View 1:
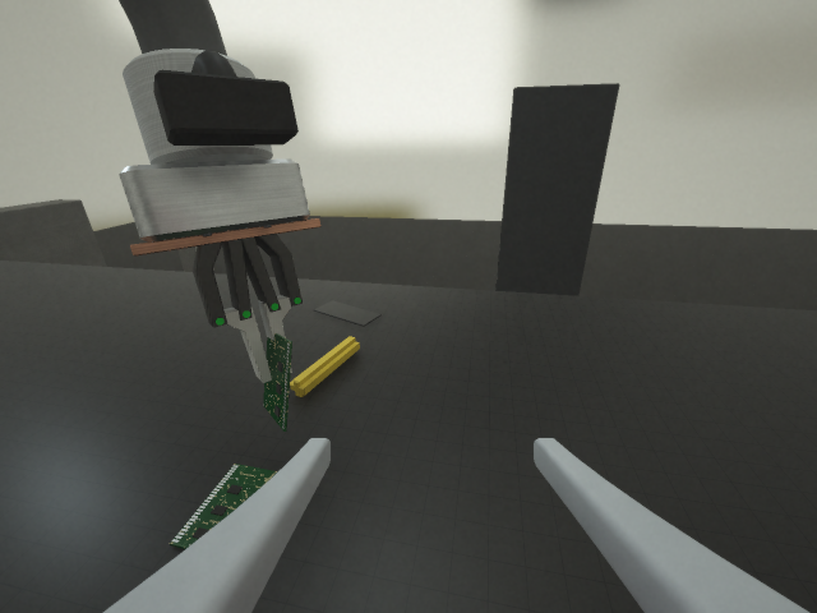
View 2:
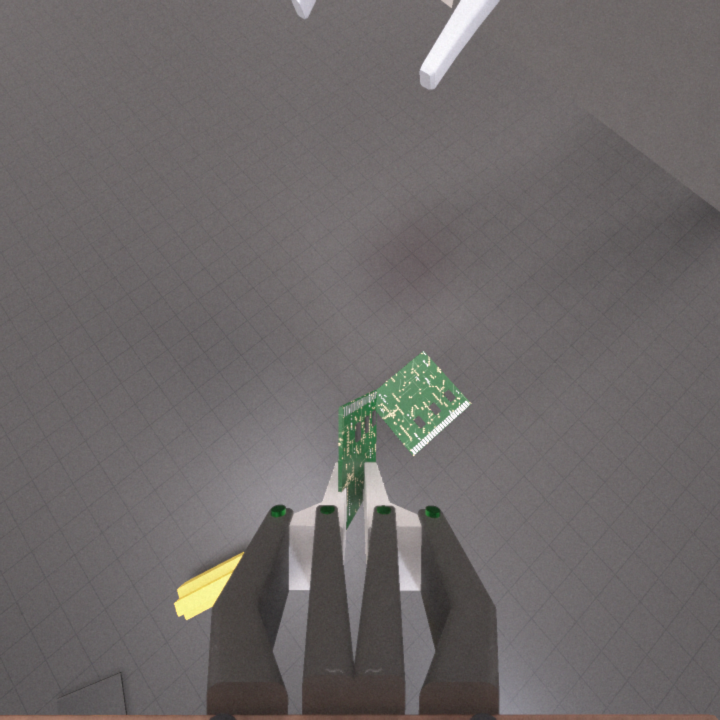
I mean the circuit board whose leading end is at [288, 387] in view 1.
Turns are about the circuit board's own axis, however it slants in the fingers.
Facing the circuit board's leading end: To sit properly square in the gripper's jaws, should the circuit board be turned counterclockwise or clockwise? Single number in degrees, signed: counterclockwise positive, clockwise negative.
17
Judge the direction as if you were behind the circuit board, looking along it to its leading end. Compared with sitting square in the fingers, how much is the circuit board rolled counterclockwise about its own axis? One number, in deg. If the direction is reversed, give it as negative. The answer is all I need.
17
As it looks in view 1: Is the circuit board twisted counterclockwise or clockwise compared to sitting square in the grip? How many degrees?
Clockwise, 17°
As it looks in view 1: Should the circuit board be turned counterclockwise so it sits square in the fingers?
Yes
